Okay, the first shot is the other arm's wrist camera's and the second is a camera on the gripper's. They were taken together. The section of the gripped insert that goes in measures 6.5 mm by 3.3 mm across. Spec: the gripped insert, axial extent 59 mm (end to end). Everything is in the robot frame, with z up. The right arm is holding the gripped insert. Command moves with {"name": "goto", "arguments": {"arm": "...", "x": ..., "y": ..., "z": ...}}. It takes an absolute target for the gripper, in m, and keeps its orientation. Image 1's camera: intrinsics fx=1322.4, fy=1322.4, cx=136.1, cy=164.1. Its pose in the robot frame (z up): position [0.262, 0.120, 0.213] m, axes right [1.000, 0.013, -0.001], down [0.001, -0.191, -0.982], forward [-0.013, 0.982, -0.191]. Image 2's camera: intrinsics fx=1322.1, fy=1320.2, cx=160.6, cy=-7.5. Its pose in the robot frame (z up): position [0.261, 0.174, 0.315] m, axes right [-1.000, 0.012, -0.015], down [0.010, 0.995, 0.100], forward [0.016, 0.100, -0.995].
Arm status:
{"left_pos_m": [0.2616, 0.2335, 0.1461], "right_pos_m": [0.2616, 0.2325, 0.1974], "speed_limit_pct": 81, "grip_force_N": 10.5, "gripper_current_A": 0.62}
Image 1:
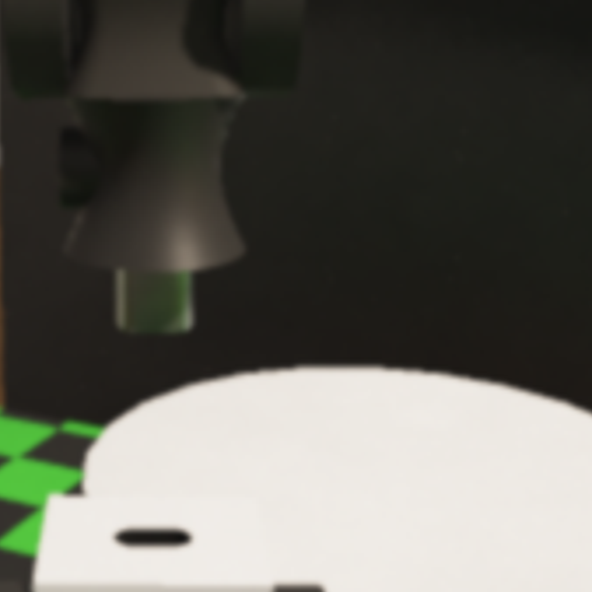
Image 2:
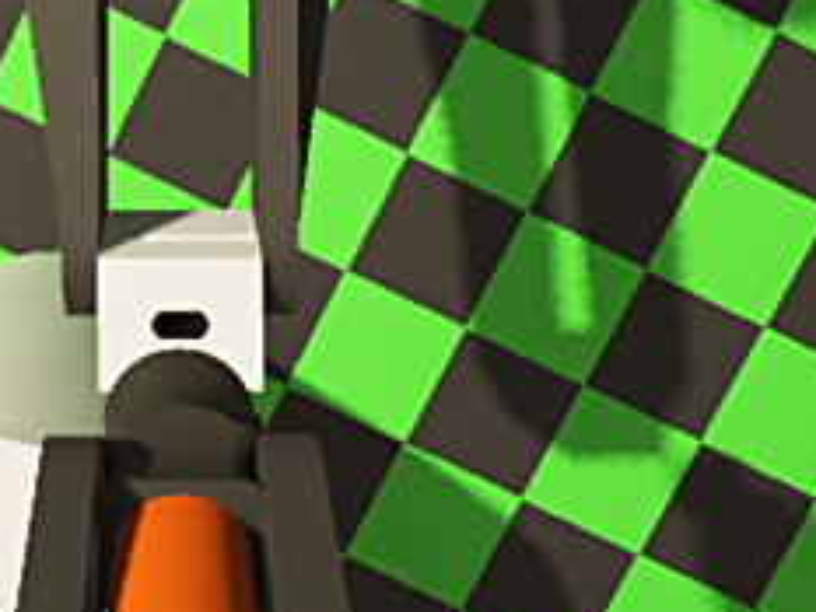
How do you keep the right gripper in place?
{"name": "goto", "arguments": {"arm": "right", "x": 0.2616, "y": 0.2325, "z": 0.1974}}
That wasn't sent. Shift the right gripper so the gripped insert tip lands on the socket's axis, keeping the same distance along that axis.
{"name": "goto", "arguments": {"arm": "right", "x": 0.2615, "y": 0.2323, "z": 0.1974}}
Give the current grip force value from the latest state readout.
10.5 N
